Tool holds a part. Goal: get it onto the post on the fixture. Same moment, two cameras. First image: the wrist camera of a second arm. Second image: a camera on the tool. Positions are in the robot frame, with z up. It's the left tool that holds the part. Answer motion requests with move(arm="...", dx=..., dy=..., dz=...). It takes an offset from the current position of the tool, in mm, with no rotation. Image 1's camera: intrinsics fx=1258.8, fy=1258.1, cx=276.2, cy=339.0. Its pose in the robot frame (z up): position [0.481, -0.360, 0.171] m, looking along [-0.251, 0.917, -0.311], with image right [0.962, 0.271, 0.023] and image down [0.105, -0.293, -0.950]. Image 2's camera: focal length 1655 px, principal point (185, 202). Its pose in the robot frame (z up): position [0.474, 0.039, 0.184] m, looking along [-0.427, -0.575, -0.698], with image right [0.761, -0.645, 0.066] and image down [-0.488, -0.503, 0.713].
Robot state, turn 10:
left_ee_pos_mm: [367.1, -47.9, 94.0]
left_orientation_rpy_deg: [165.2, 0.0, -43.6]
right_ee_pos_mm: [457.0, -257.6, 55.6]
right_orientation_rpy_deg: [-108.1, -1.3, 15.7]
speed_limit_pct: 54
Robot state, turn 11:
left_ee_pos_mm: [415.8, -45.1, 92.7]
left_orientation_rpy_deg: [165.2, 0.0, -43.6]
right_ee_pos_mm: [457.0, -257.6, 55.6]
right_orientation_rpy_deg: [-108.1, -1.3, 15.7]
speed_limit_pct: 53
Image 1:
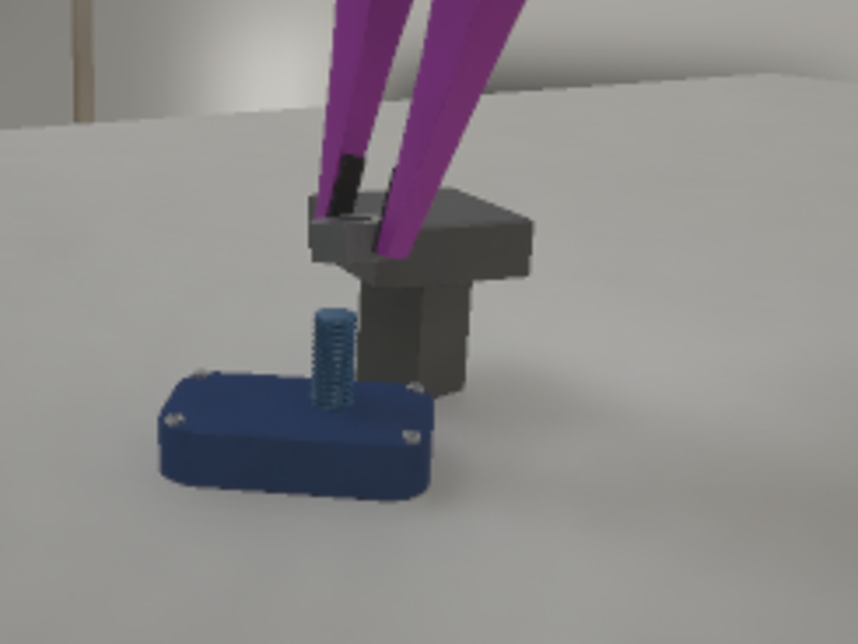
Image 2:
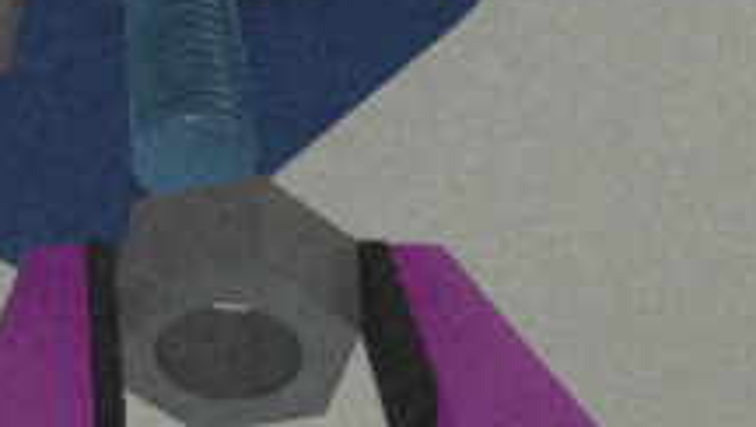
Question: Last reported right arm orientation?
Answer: [-108.1, -1.3, 15.7]
